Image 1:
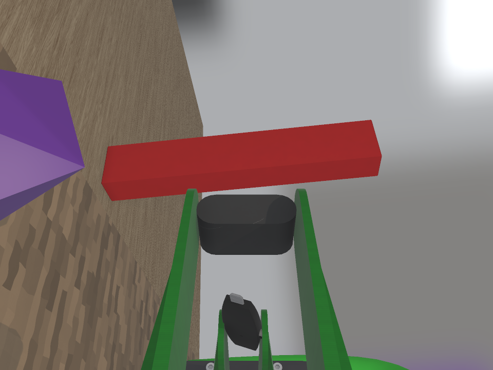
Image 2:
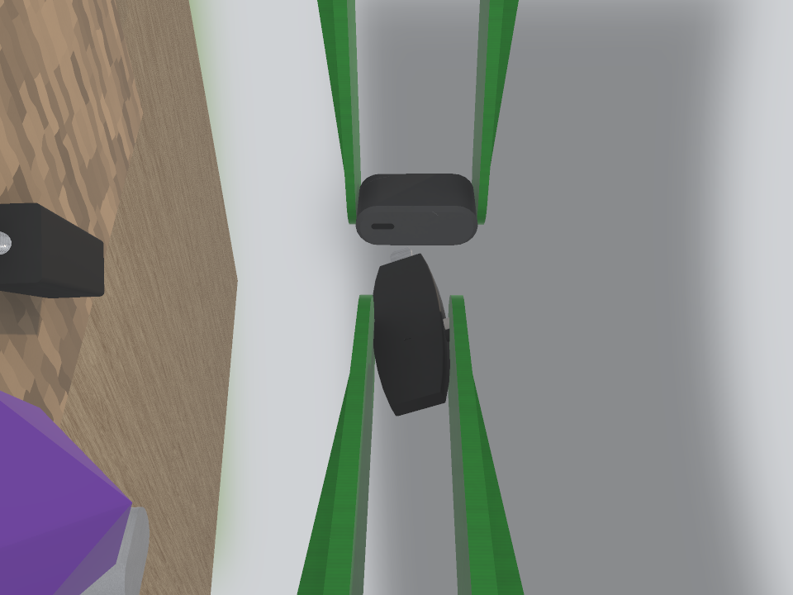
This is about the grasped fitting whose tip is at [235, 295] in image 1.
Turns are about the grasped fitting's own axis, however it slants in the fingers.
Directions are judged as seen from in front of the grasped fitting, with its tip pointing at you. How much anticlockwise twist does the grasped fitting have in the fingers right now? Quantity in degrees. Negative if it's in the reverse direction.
-19.3
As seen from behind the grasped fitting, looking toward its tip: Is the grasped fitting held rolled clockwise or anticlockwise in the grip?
Anticlockwise
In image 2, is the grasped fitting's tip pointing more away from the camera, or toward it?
Away
